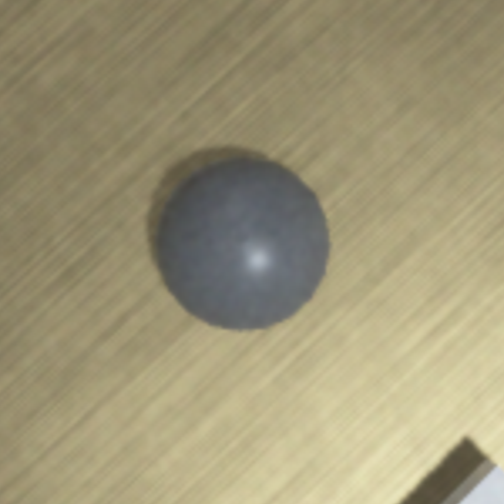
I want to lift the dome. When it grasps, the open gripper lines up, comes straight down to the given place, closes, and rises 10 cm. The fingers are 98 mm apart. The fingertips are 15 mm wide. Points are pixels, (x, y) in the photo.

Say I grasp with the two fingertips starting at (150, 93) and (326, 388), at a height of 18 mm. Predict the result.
It slips out of the fingers as they lift.
